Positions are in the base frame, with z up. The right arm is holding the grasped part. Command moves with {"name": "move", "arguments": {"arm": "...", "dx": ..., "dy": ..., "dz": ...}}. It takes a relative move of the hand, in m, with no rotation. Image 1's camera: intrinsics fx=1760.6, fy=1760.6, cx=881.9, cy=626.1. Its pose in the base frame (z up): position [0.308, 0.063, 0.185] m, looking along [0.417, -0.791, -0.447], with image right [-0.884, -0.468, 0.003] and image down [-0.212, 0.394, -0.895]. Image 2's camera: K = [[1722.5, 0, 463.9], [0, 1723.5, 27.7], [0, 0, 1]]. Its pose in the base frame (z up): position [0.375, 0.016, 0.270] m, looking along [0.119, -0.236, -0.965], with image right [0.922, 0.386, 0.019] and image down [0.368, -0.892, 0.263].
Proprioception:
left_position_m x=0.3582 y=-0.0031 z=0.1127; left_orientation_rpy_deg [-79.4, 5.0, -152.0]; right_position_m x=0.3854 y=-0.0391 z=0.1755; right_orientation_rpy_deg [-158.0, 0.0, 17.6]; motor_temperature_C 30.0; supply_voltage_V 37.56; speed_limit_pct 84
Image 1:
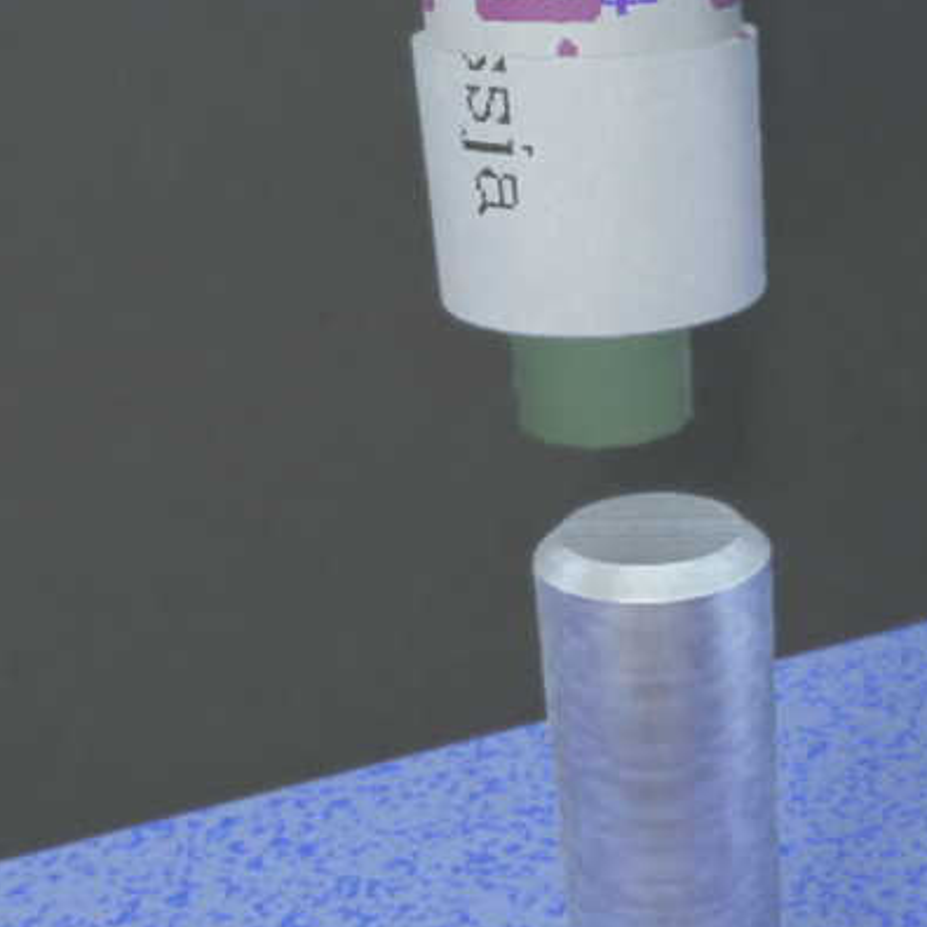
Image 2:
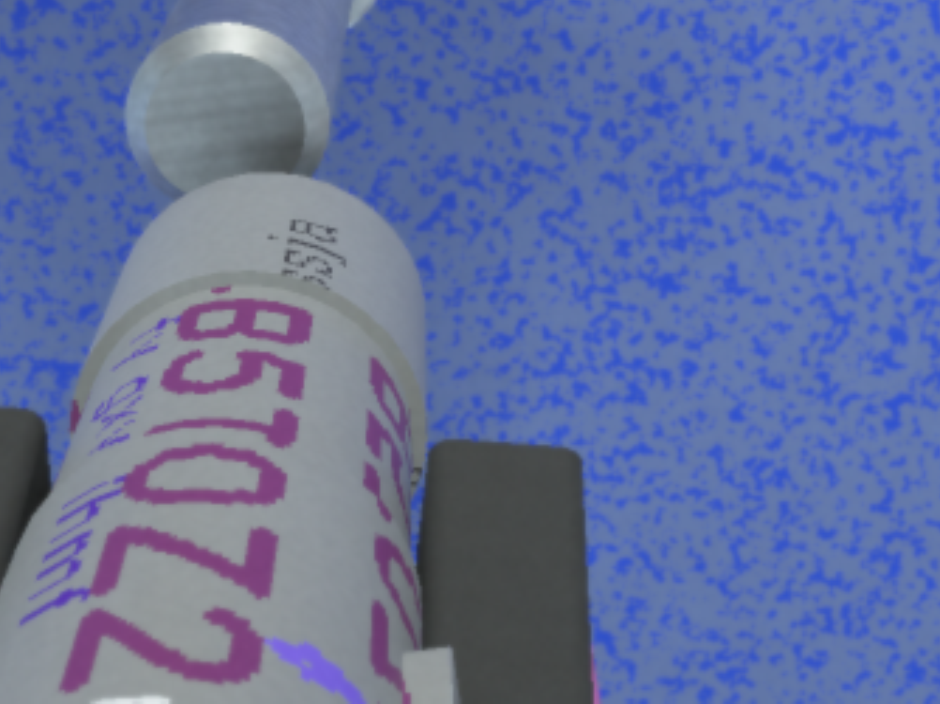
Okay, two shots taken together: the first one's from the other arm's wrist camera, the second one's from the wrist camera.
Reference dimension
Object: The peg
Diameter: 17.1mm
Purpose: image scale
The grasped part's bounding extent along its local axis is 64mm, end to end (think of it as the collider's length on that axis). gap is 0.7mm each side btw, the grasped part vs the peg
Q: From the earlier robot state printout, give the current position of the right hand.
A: x=0.3854 y=-0.0391 z=0.1755
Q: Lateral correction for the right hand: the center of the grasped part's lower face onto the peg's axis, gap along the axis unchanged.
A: {"name": "move", "arguments": {"arm": "right", "dx": -0.0084, "dy": 0.0077, "dz": 0.0000}}
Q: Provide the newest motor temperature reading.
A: 30.0 C
